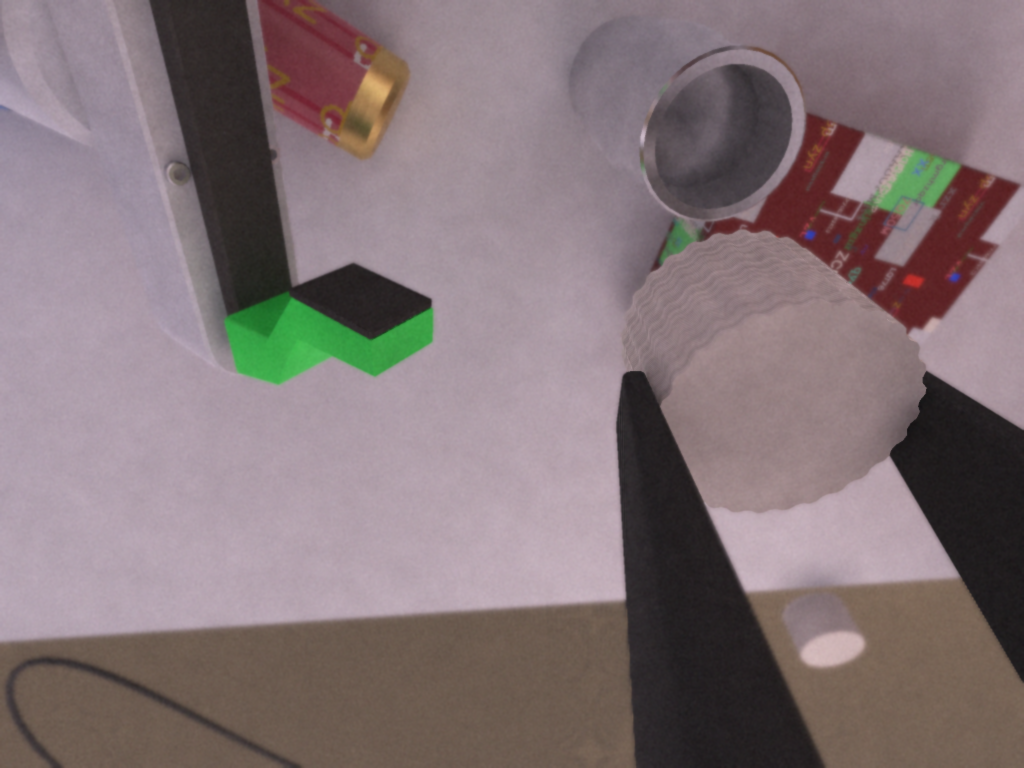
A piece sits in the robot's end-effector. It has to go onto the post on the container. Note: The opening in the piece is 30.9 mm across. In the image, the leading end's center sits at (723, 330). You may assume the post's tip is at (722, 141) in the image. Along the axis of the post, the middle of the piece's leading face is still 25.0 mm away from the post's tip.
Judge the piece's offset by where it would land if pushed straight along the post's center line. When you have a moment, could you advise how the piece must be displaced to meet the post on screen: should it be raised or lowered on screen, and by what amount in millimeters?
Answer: Raised, 25.4 mm

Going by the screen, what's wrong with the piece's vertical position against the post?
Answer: It's low

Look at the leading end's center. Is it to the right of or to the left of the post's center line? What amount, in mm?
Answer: left, 2.9 mm

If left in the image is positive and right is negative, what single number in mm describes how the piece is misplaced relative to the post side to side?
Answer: +2.9 mm

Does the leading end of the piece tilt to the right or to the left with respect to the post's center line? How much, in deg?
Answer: 0°

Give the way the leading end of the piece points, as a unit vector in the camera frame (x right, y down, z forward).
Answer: [-0.02, -0.56, 0.83]

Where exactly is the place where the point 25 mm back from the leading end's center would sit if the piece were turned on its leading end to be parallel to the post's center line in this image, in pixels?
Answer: (785, 419)

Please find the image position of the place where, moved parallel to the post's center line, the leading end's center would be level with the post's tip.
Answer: (682, 272)
